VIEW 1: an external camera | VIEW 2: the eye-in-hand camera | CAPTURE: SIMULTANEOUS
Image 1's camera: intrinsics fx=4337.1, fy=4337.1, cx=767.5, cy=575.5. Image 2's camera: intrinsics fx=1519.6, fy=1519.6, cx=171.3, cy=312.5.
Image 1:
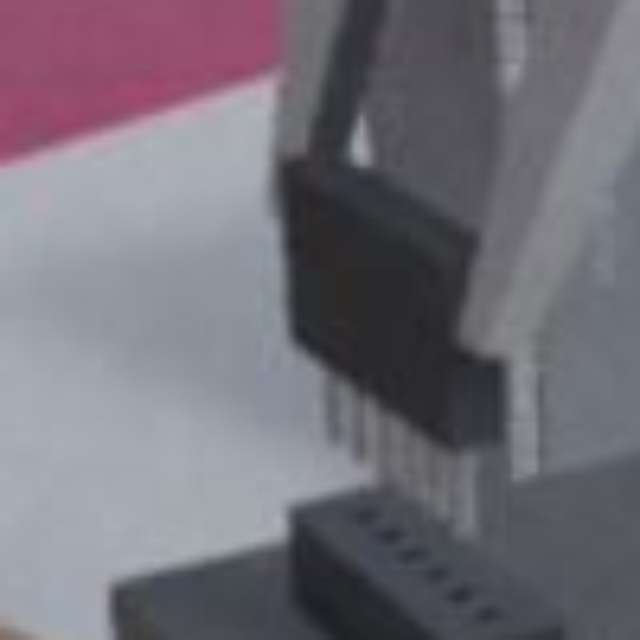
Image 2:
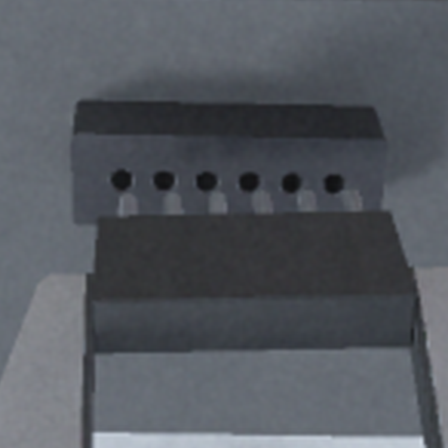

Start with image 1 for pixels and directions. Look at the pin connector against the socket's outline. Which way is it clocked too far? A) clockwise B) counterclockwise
B
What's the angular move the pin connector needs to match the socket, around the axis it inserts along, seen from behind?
2 degrees clockwise
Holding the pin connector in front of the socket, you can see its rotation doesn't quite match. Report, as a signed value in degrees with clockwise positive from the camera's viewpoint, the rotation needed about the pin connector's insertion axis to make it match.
+2 degrees
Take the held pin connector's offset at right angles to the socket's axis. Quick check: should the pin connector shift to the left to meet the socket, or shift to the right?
It should shift to the right.
